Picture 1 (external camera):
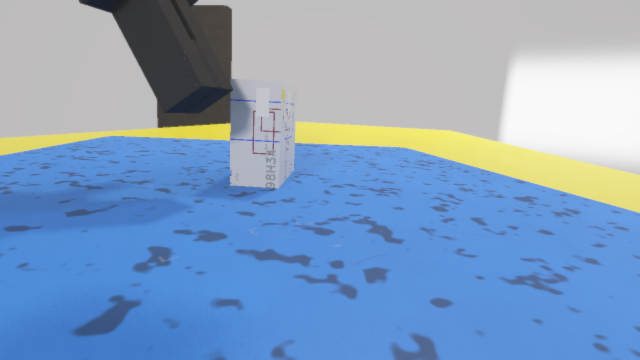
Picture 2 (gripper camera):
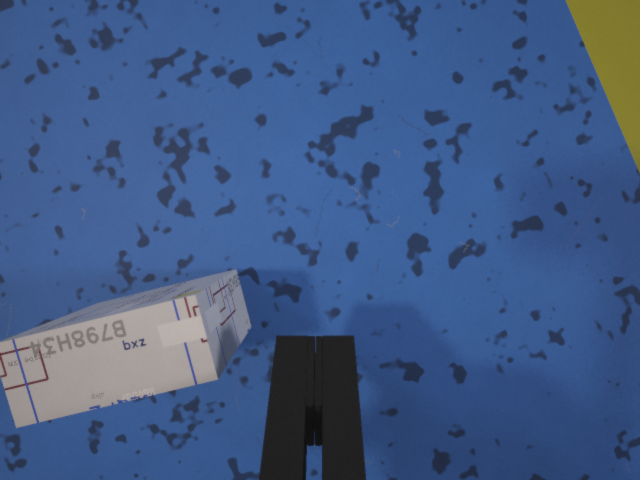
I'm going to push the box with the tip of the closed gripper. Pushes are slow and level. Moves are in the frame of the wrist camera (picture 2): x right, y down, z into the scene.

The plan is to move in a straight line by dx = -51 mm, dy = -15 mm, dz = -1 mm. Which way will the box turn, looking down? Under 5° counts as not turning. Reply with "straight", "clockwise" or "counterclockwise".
counterclockwise
